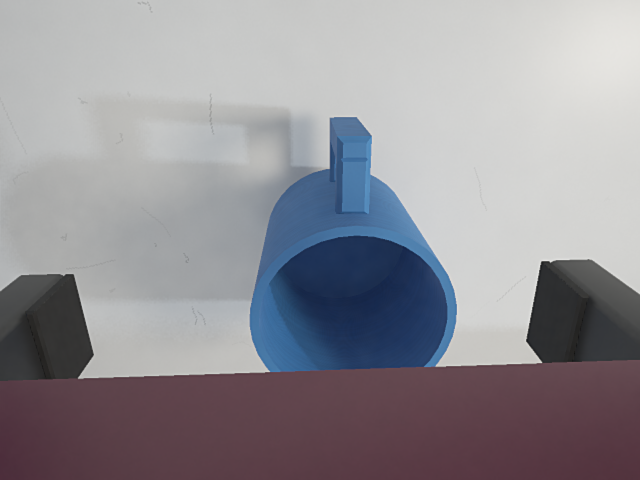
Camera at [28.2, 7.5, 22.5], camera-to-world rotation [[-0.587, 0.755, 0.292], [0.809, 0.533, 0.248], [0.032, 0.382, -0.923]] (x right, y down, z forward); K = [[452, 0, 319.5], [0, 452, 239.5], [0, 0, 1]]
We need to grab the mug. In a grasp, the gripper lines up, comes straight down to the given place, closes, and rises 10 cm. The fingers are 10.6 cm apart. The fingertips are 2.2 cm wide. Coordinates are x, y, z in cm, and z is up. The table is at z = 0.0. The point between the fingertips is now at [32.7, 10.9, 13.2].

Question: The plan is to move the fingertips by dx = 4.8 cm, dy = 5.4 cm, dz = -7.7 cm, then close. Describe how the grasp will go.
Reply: It slips out as the fingers close.

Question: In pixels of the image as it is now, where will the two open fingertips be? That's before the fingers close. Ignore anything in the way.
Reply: [227, 359] and [459, 351]
